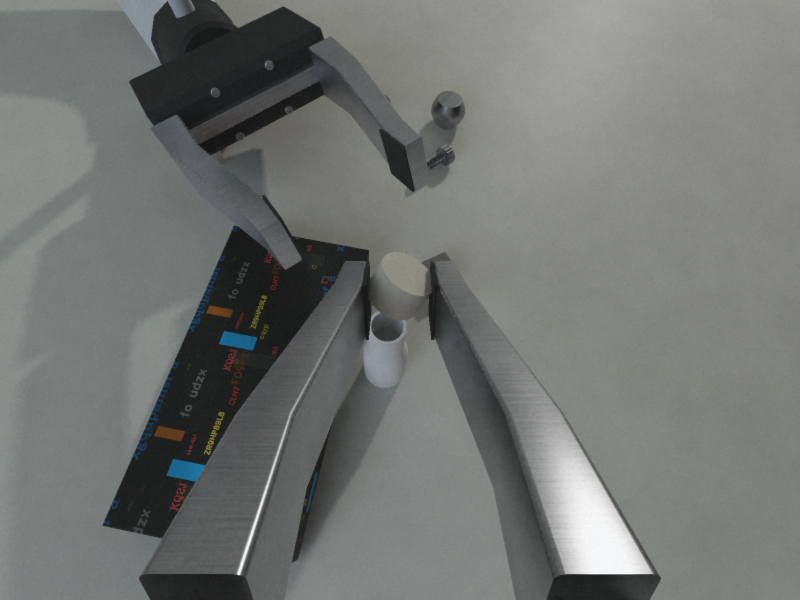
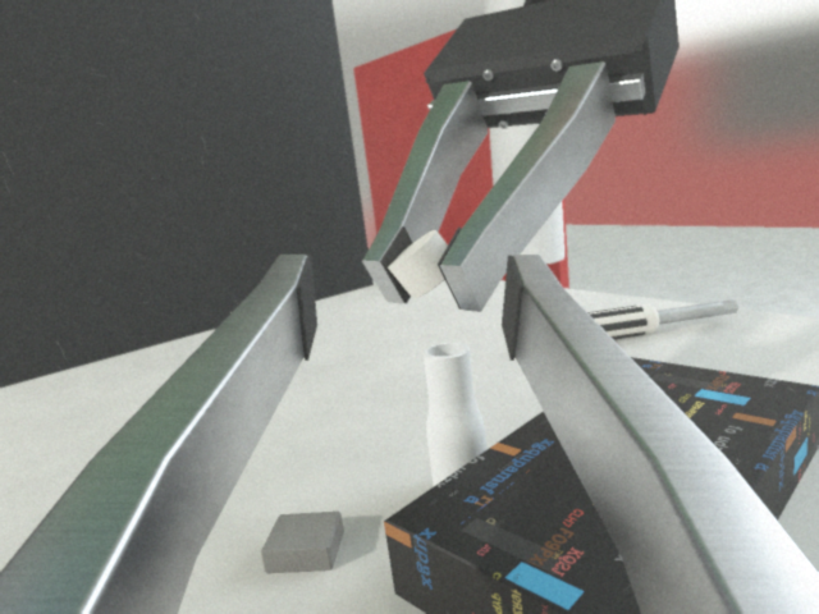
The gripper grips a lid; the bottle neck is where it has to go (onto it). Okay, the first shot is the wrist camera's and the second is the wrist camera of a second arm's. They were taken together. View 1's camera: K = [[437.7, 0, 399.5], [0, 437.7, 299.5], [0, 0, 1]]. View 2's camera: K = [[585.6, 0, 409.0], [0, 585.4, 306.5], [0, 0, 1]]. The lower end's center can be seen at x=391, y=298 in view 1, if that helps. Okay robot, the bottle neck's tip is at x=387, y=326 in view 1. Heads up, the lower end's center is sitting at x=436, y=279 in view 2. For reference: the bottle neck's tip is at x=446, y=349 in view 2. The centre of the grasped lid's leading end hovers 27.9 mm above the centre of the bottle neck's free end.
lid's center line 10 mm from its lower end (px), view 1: x=403, y=281
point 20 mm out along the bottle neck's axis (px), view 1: x=388, y=307
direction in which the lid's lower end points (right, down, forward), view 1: [-0.46, 0.65, 0.61]
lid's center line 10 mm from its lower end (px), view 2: x=419, y=258
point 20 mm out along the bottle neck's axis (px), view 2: x=440, y=299
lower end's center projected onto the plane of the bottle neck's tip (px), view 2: x=444, y=349
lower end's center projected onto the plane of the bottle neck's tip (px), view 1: x=389, y=326
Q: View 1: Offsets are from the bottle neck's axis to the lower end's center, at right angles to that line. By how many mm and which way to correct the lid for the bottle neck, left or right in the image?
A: 1 mm left
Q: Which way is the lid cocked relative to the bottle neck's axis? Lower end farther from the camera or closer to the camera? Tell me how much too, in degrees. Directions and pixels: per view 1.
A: 21° closer
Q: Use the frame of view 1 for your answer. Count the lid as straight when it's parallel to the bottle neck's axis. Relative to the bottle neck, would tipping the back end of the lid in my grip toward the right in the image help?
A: No
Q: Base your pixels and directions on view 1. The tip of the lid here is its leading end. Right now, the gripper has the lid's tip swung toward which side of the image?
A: Left
